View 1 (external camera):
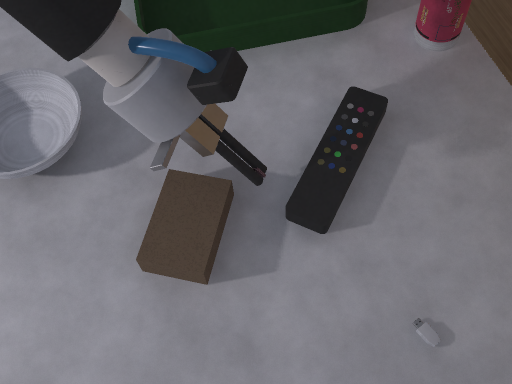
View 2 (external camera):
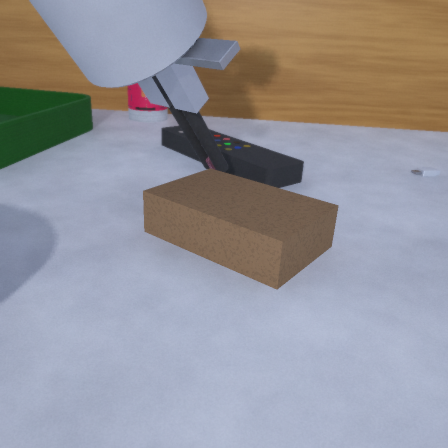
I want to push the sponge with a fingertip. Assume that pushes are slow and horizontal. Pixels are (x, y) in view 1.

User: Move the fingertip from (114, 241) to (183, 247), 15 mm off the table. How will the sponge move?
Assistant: It slides, and turns counterclockwise by about 25° (seen from above).
